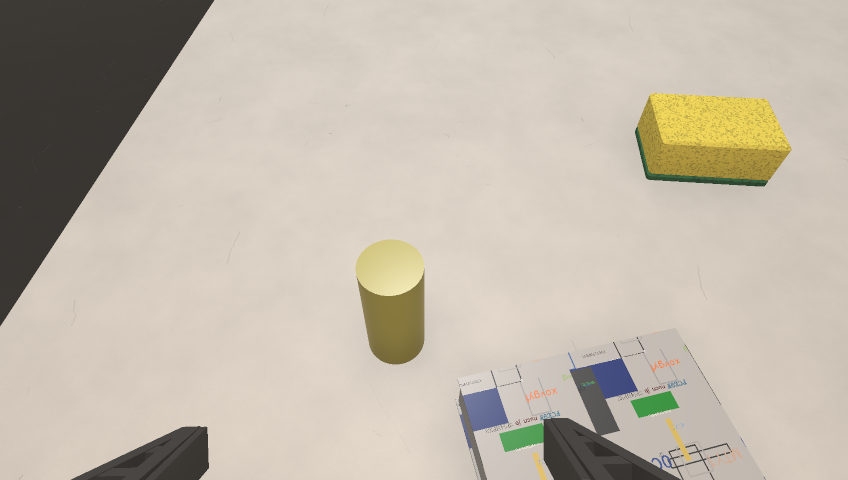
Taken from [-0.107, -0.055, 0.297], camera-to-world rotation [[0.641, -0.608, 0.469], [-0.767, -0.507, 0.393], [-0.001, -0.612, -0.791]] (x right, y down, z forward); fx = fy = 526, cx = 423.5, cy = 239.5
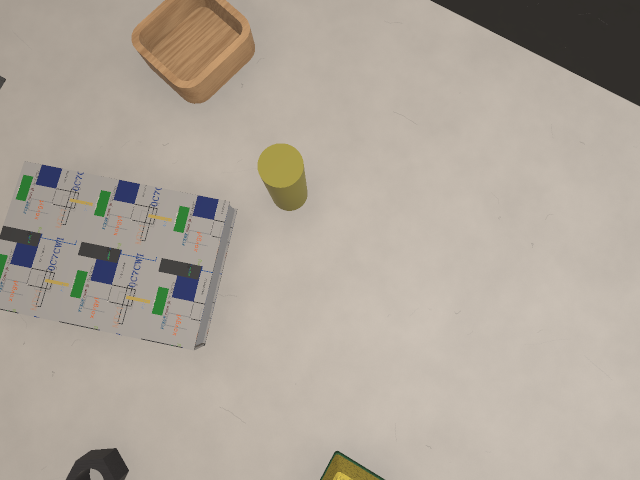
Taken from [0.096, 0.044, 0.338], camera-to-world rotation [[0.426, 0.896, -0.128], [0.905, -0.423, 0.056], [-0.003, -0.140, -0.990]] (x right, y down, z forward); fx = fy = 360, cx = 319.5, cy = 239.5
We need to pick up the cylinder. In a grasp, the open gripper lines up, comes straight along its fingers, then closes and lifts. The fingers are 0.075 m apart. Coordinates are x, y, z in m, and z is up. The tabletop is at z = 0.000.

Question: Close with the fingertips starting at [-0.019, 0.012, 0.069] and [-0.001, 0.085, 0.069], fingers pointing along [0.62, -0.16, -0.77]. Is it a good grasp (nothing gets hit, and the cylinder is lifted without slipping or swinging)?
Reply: Yes.
